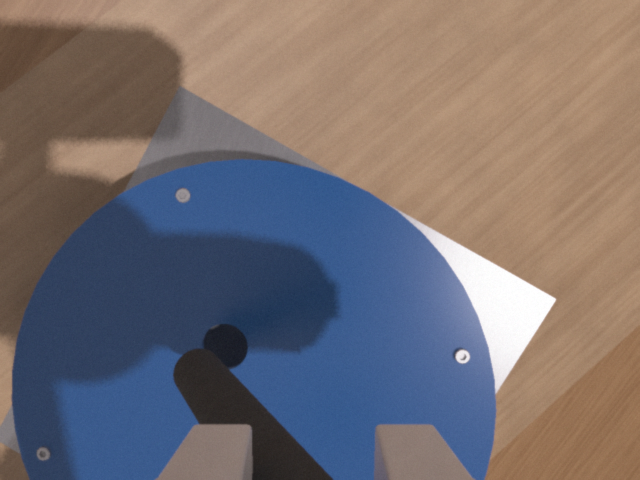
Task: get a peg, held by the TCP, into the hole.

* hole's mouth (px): (224, 346)
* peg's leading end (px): (197, 371)
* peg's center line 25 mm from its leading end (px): (227, 411)
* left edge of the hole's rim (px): (201, 346)
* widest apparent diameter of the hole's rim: 47 px
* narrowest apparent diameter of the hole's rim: 45 px
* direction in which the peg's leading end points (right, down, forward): [-0.44, -0.08, 0.90]
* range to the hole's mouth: 15.3 cm
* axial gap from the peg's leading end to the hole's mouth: 21 mm
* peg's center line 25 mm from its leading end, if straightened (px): (162, 414)
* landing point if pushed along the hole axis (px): (217, 346)

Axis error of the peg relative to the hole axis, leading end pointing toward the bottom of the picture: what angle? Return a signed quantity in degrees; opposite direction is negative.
-1

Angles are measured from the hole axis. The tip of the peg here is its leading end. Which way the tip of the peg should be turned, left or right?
It should be turned to the right.

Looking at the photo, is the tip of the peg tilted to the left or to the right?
To the left.

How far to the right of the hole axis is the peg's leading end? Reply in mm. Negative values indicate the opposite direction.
-2
